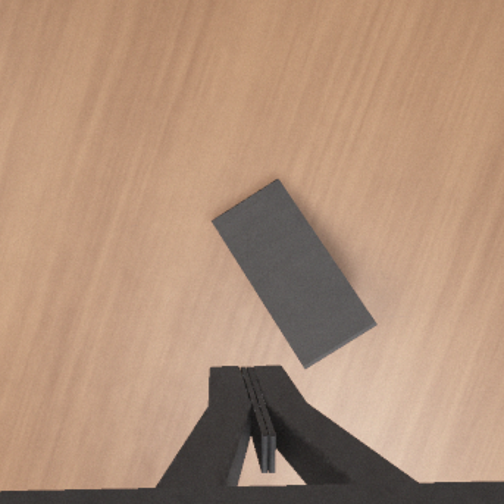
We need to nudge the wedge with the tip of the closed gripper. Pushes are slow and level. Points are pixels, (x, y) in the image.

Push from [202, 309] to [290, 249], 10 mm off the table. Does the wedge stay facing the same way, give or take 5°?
No.
